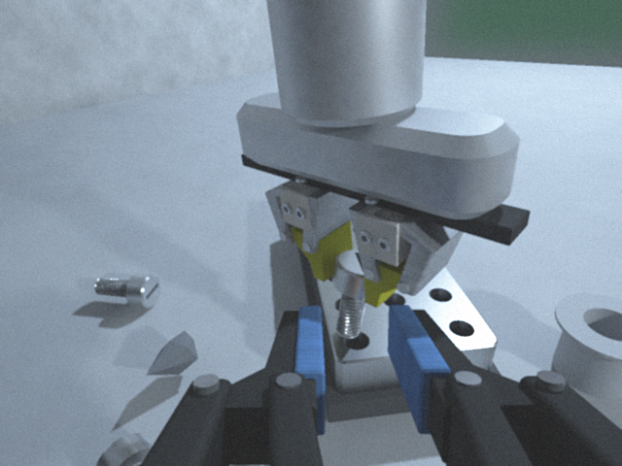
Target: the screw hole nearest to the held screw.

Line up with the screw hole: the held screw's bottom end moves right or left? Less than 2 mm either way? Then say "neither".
Right
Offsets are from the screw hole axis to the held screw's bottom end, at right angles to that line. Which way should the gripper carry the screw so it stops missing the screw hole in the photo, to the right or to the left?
It should carry it to the right.
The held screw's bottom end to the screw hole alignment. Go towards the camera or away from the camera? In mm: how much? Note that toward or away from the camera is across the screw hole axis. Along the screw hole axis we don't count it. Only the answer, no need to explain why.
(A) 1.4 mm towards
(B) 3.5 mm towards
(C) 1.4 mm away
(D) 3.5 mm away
B
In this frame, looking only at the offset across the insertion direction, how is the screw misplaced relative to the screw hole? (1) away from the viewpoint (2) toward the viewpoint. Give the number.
1
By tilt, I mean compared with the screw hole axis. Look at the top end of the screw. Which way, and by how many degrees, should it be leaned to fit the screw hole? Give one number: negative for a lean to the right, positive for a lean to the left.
+8°
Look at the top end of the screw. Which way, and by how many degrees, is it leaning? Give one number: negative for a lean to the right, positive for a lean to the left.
-8°
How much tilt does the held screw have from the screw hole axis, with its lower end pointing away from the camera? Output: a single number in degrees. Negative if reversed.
-3
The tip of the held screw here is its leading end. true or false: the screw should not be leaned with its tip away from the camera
false
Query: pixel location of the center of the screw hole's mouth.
[356, 340]
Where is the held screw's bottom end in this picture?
[347, 330]
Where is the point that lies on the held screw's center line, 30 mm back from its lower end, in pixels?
[358, 279]
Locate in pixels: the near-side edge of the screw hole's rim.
[356, 350]
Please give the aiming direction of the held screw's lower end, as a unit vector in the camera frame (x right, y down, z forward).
[-0.12, 0.88, 0.47]
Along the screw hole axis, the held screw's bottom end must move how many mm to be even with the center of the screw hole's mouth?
2.7 mm
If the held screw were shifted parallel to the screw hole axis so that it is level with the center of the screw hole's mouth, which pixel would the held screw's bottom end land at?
[347, 334]
